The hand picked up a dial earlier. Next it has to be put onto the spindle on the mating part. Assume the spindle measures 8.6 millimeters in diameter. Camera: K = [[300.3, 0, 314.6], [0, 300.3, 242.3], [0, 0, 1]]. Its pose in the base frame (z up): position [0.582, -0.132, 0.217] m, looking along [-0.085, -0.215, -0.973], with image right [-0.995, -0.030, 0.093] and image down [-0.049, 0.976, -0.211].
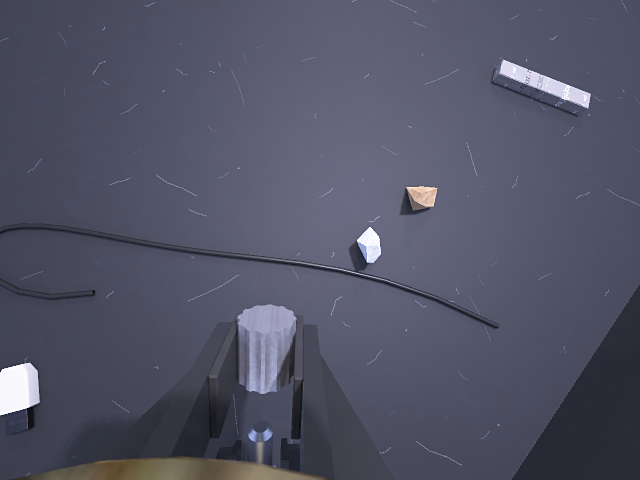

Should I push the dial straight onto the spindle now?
Not yet. Shift the dial 2 mm left and 1 mm towards the camera. Then guide it straight on.
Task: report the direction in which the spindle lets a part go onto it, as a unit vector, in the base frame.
[-0.01, 0.90, -0.44]
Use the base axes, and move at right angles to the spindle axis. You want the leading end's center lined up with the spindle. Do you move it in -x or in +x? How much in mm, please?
+x, 1 mm
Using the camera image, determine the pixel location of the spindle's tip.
(260, 426)
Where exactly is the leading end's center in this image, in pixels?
(266, 373)
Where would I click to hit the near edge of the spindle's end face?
(260, 432)
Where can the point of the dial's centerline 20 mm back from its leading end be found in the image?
(267, 318)
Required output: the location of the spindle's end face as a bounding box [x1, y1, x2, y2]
[253, 420, 267, 432]
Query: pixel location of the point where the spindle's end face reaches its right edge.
(267, 426)
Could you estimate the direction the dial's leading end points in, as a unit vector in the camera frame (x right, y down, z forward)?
[-0.06, 0.97, 0.24]
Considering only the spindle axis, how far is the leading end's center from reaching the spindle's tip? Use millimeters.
20 mm
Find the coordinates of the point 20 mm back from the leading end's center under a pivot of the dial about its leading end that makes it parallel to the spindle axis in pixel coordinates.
(267, 318)
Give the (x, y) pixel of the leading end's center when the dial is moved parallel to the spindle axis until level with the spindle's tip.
(265, 424)
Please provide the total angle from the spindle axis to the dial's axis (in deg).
0°
